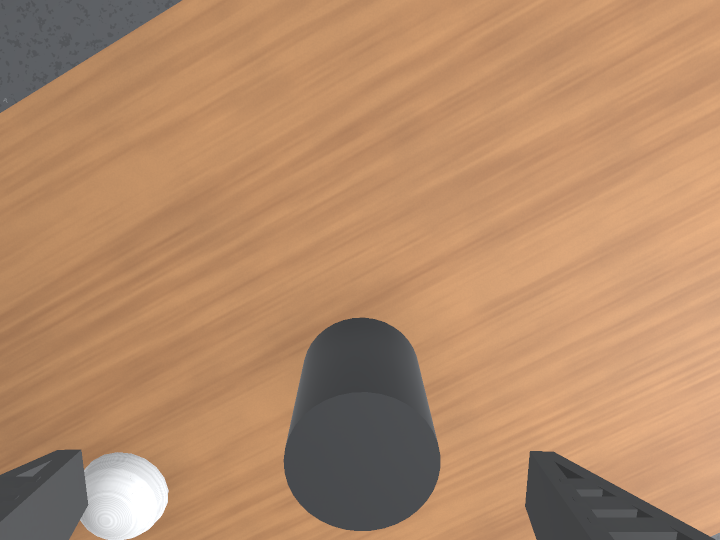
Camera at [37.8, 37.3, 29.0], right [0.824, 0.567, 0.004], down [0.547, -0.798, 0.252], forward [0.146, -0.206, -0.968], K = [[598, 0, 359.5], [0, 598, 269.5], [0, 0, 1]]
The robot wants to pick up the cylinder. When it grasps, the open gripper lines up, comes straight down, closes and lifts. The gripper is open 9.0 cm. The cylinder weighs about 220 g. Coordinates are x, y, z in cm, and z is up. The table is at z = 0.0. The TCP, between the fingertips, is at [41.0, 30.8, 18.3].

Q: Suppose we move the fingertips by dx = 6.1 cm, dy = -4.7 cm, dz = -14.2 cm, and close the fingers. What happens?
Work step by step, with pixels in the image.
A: Open fingertips: [290, 436] and [484, 437]
Their height above the table: 4.2 cm
Way in: clear.
The fingers overlap it by 4.3 cm from their tips.
Width at the pads: 6.0 cm
Once gripped, the pads press on it about 5° from head-on.
Weight: about 220 g
Center of mass: [361, 411], 1.4 cm horizontally from the middle of where it's gripped
The pads can hold that.
Answer: It's held firmly, and lifts cleanly.
